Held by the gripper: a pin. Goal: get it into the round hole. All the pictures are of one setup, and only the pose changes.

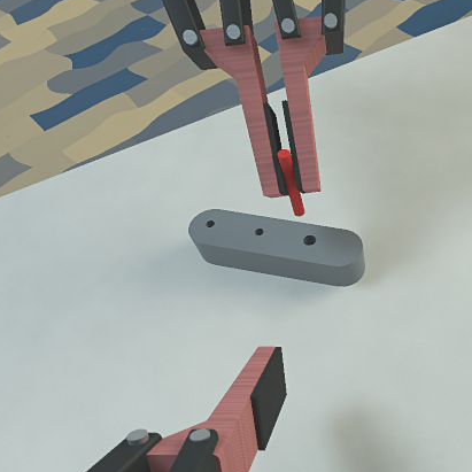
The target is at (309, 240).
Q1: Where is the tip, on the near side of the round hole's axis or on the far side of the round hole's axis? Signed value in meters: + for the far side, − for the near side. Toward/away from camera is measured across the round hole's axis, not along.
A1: 0.0011
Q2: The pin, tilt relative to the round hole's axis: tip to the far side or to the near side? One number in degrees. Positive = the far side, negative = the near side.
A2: -2.3

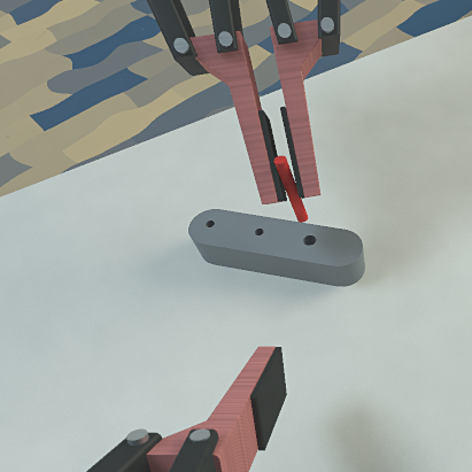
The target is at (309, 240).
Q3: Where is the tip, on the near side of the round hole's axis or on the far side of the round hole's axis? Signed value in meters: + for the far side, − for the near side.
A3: -0.0022
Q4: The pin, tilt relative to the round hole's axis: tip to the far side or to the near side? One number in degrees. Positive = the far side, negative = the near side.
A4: -4.6

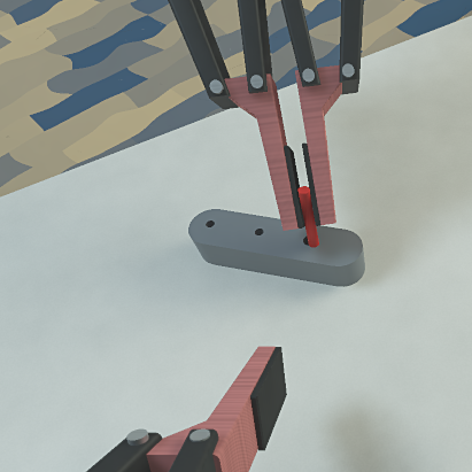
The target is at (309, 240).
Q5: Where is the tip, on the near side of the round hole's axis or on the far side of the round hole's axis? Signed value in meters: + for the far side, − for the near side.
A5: -0.0029
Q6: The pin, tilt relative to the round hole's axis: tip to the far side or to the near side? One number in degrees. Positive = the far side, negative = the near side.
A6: -5.3

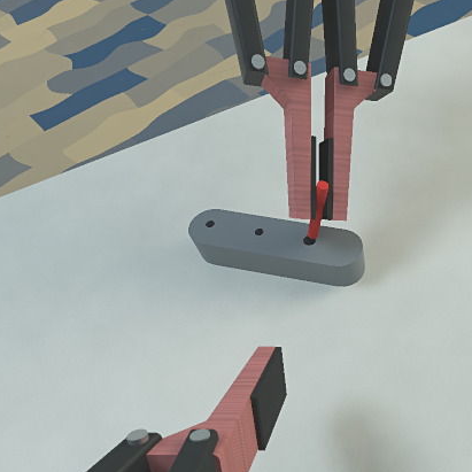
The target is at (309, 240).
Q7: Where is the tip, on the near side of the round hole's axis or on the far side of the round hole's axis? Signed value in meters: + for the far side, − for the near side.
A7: 0.0009

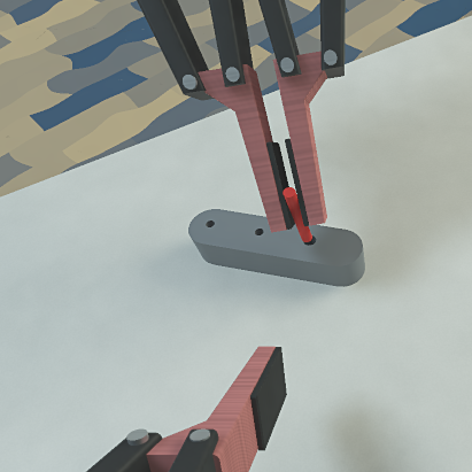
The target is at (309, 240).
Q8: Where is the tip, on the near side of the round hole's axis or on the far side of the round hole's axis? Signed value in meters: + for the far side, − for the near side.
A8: -0.0059
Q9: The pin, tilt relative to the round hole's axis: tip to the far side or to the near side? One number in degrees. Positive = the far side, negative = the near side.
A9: 5.1

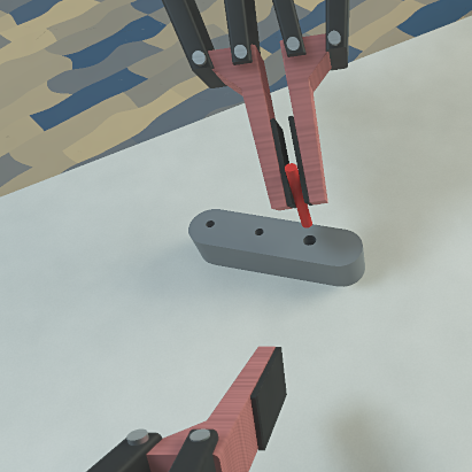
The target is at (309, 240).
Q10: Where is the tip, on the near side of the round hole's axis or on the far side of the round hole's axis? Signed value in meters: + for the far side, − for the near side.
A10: -0.0011
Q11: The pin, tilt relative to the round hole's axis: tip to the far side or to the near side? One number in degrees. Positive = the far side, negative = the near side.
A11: -3.5

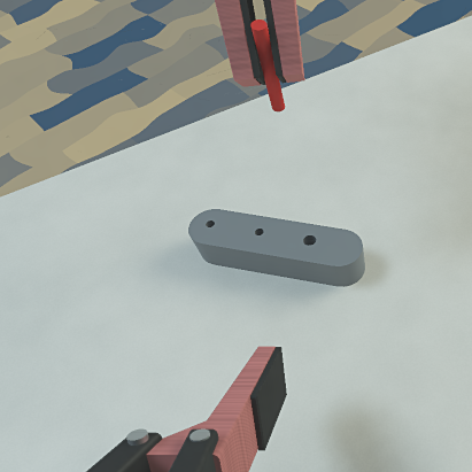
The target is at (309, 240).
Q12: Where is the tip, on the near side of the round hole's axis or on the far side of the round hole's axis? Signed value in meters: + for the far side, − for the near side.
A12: 0.0105
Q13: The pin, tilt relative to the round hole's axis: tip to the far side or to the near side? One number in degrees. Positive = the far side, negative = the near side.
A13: 7.0

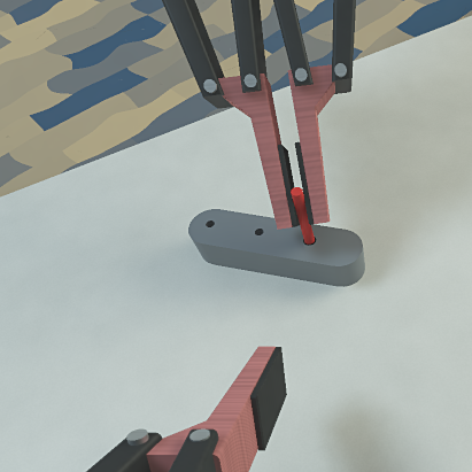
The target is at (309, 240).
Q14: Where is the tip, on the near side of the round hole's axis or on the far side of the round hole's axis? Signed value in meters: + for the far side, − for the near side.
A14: 0.0000
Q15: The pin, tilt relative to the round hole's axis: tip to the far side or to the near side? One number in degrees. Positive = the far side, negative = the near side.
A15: 0.0
